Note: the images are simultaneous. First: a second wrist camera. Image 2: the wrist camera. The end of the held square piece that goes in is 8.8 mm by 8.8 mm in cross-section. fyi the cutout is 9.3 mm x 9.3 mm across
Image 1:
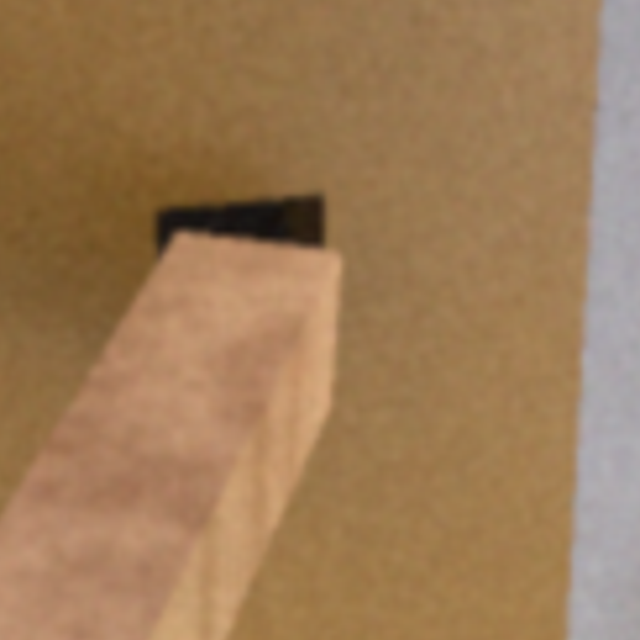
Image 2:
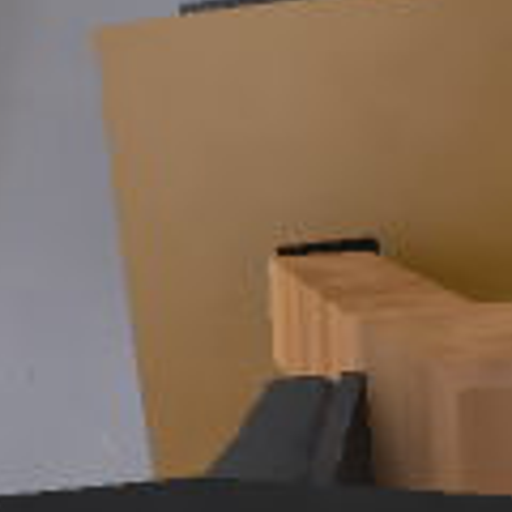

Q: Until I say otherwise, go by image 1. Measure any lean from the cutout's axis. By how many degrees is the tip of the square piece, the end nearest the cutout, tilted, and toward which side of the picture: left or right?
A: 19° to the right

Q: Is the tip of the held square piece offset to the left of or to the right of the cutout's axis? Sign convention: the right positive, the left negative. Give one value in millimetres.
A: 0
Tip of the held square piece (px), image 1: (256, 318)
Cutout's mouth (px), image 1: (242, 283)
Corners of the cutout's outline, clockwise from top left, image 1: (154, 208), (325, 193), (327, 354), (162, 369)
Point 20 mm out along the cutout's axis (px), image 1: (285, 448)
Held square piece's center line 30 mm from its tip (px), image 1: (104, 603)
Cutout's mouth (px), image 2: (332, 292)
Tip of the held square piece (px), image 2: (321, 304)
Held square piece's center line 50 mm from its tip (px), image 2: (461, 410)
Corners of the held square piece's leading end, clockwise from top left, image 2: (268, 257), (368, 250), (372, 350), (273, 358)
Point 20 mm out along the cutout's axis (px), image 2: (291, 333)
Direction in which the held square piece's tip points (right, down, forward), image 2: [-0.35, -0.21, 0.91]
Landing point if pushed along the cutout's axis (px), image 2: (330, 294)
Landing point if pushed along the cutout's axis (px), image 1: (245, 279)
